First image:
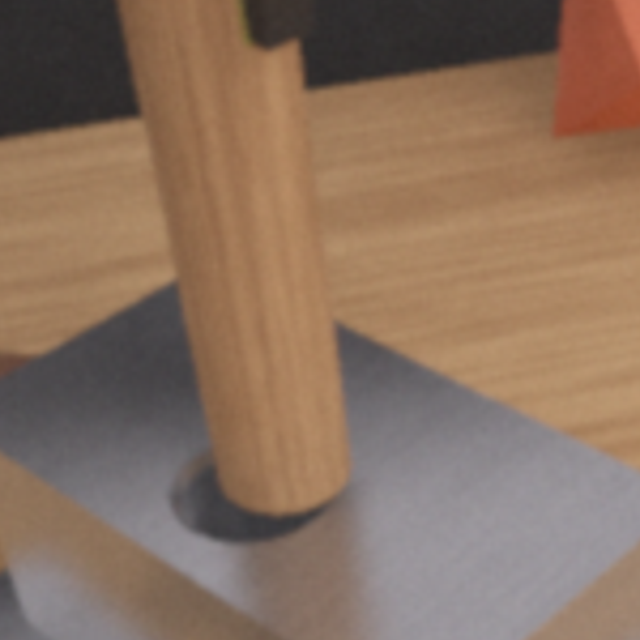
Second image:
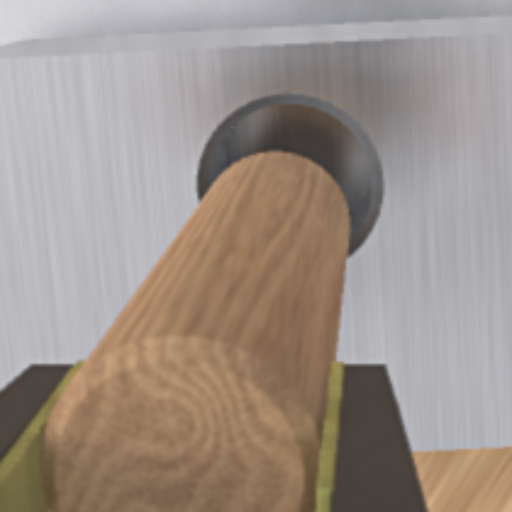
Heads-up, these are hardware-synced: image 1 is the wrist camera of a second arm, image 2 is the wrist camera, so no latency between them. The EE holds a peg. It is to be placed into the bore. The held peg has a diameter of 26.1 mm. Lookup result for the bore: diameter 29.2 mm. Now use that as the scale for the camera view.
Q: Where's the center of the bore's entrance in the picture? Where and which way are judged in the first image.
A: x=253, y=487

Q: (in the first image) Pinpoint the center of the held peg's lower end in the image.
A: x=286, y=476

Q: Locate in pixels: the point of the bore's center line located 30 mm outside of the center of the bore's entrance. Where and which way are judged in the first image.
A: x=229, y=359

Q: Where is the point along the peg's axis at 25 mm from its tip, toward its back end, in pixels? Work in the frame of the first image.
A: x=268, y=371

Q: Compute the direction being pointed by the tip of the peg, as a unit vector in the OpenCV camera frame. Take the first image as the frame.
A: [0.04, 0.68, 0.73]

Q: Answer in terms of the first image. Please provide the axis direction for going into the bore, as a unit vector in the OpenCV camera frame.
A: [0.04, 0.68, 0.73]

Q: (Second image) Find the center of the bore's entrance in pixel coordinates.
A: x=290, y=187

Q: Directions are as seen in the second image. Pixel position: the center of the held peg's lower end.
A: x=276, y=222

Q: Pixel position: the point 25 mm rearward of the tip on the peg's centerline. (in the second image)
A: x=264, y=254

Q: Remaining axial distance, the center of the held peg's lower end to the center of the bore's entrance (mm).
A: 0.2 mm

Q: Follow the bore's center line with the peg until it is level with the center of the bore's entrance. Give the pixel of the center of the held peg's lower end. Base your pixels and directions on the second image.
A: x=277, y=222

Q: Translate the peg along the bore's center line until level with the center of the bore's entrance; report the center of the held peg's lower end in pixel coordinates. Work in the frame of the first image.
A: x=286, y=477

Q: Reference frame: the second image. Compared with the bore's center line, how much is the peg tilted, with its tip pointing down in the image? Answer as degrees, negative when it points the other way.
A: 0

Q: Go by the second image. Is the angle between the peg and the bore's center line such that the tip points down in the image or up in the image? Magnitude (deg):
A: 0°

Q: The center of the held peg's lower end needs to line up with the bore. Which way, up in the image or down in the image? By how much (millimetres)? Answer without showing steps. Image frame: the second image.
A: 6.4 mm up

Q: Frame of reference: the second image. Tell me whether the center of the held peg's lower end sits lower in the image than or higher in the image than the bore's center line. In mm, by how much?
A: 6.4 mm lower

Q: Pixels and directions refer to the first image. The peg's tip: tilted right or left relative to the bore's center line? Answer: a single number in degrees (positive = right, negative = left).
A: 0

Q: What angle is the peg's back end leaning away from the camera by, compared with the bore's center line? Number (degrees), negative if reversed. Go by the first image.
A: 0

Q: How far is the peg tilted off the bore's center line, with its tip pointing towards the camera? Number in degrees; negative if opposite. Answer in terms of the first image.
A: 0
